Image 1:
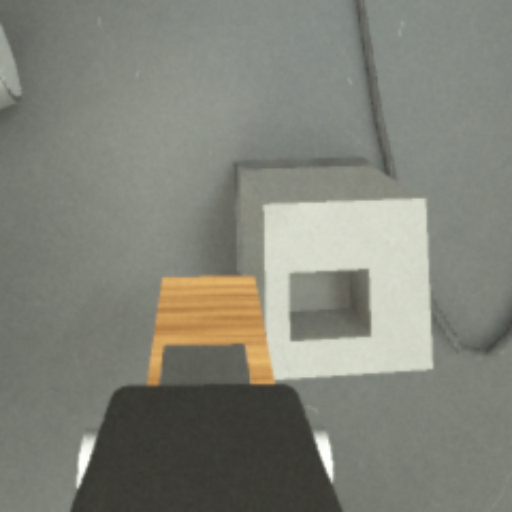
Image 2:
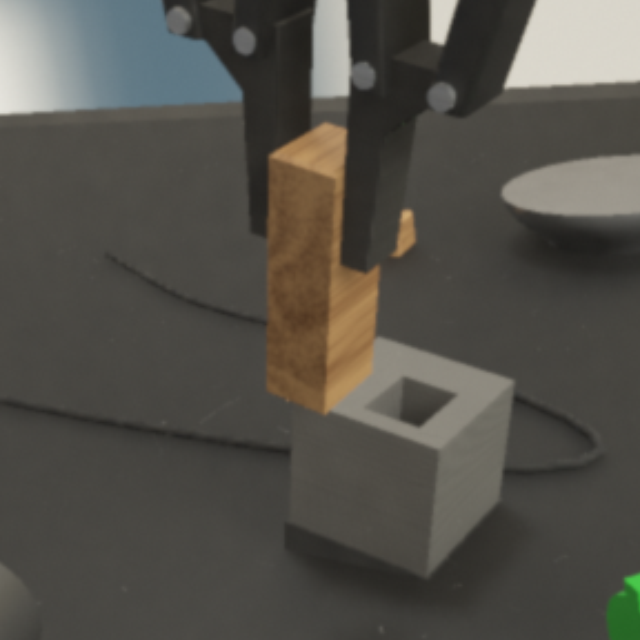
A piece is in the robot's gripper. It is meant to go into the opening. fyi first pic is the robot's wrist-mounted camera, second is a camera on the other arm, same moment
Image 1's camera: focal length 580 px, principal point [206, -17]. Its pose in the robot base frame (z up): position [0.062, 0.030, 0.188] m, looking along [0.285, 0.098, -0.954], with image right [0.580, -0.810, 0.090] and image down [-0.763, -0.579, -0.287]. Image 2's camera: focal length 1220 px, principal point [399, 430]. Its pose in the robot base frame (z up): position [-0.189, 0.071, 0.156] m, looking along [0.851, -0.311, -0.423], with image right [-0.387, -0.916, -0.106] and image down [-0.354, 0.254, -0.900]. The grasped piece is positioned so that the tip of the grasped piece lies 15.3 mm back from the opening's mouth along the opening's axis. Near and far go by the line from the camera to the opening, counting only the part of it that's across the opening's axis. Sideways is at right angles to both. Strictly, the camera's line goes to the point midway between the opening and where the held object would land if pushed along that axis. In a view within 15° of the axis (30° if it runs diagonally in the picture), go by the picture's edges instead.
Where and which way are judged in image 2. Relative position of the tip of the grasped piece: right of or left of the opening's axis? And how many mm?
left, 21 mm
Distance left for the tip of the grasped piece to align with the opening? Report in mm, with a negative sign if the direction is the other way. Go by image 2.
-21
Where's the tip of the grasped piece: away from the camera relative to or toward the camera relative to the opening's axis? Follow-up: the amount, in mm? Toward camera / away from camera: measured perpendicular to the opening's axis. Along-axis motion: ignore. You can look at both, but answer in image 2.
toward, 23 mm
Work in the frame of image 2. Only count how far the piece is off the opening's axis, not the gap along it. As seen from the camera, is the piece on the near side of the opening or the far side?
near
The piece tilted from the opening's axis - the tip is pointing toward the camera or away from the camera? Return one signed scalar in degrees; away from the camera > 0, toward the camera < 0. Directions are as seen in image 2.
5.9
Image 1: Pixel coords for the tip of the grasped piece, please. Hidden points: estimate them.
[208, 310]
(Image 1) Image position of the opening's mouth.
[330, 304]
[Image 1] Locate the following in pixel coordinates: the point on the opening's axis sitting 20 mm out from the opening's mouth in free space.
[360, 350]
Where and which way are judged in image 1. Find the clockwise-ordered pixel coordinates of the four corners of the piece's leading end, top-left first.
[167, 279], [249, 278], [250, 342], [167, 343]
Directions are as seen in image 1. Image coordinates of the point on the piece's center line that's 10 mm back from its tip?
[209, 338]
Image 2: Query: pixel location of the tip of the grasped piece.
[319, 385]
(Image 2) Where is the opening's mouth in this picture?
[411, 401]
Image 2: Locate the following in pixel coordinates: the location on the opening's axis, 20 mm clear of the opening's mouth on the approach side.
[417, 325]
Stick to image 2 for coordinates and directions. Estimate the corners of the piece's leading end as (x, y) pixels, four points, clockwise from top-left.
[272, 393], [316, 357], [365, 377], [323, 414]
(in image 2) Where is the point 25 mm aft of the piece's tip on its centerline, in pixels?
[323, 284]
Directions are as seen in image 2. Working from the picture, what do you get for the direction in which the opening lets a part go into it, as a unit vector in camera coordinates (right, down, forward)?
[-0.07, 0.86, 0.51]
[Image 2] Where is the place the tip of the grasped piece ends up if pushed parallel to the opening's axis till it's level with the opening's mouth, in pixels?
[317, 445]
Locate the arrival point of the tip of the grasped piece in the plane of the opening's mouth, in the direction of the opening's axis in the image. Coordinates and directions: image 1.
[202, 279]
